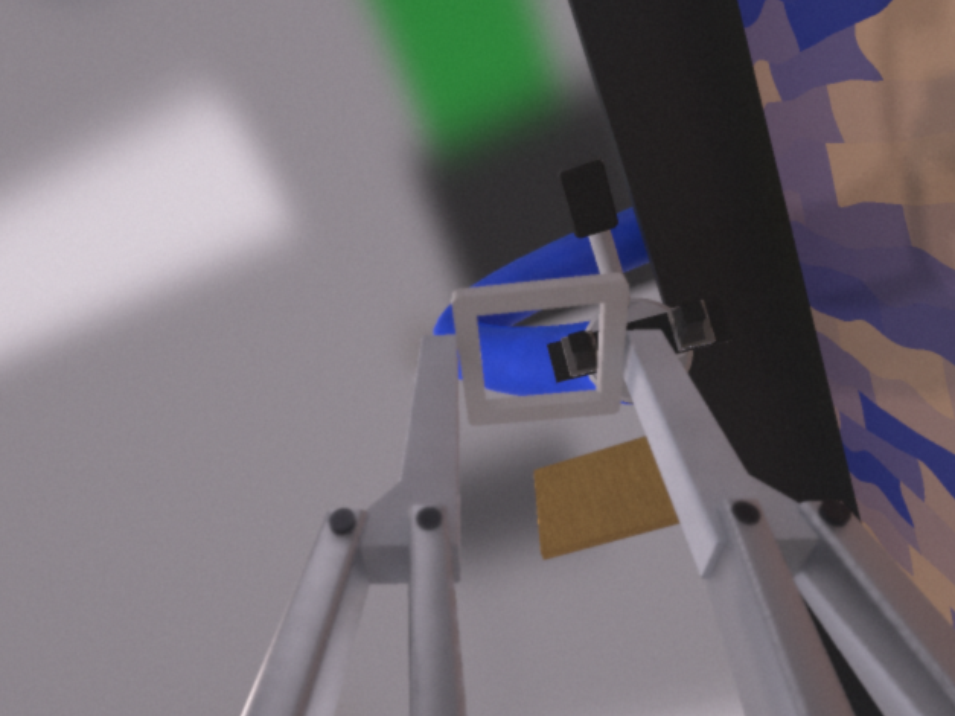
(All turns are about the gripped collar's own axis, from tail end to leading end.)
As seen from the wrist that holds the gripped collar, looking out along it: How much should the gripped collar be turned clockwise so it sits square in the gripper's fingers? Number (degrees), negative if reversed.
5

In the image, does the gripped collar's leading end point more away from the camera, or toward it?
Away
